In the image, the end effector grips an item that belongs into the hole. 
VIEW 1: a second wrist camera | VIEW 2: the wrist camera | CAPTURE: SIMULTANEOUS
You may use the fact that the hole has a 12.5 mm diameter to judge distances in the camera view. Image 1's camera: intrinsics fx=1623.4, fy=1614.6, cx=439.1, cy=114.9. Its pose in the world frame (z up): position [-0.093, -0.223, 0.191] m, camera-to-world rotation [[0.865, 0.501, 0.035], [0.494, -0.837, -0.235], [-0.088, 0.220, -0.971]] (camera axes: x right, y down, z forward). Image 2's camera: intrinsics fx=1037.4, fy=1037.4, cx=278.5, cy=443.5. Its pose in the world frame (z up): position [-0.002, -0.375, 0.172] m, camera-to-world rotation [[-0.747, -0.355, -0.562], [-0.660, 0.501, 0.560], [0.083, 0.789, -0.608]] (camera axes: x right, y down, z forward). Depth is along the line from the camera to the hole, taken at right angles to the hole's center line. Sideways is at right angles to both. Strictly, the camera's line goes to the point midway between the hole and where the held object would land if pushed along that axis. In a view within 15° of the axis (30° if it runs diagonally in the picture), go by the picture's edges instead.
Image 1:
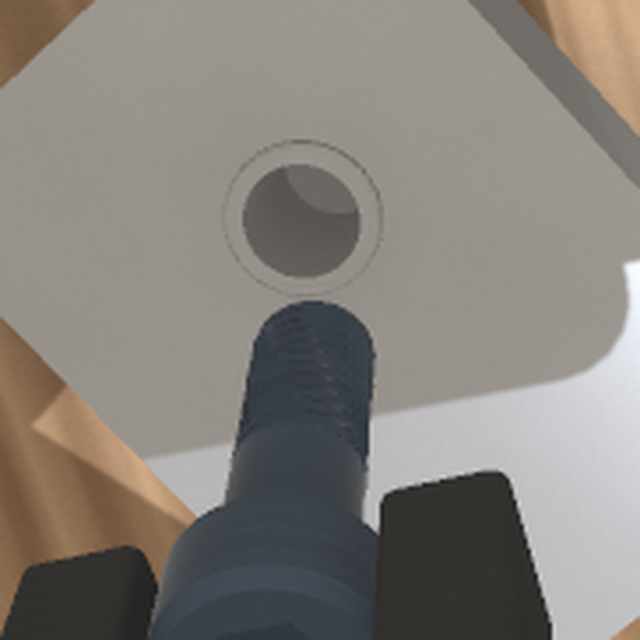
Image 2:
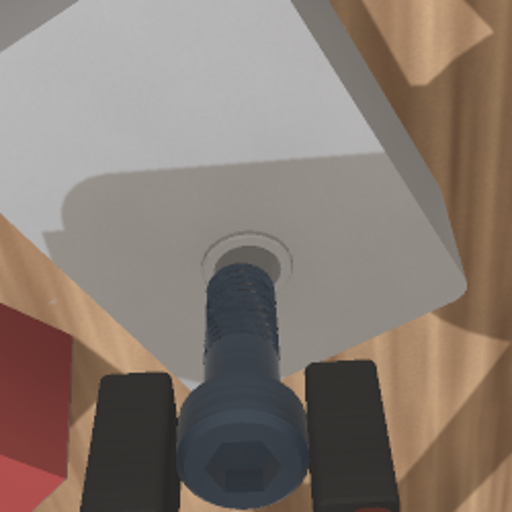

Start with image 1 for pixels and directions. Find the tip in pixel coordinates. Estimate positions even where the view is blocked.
(314, 350)

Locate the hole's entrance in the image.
(301, 221)

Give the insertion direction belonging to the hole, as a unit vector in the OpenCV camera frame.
[0.09, -0.22, 0.97]

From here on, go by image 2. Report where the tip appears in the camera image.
(241, 291)

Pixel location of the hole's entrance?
(247, 271)

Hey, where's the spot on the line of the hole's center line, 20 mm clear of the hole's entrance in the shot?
(255, 350)

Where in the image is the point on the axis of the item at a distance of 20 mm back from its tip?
(241, 361)

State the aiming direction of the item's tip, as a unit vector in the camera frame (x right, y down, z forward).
[-0.03, -0.65, 0.76]

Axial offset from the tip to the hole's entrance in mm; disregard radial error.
15 mm

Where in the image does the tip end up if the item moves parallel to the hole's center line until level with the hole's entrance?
(236, 233)

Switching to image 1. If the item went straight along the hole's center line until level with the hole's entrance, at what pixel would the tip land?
(337, 300)

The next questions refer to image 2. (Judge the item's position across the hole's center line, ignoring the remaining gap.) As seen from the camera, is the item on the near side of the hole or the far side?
near

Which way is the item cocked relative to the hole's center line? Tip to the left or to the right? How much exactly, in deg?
2° right

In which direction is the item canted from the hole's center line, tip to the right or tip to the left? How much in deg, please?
2° right

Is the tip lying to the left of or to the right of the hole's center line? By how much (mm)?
1 mm left

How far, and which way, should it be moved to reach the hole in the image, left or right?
1 mm right

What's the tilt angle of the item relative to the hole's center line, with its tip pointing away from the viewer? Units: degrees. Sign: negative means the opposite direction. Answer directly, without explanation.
12

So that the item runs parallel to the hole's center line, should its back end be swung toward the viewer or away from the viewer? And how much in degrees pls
12° away

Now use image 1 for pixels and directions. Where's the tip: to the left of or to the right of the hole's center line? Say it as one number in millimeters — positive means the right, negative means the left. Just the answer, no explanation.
7
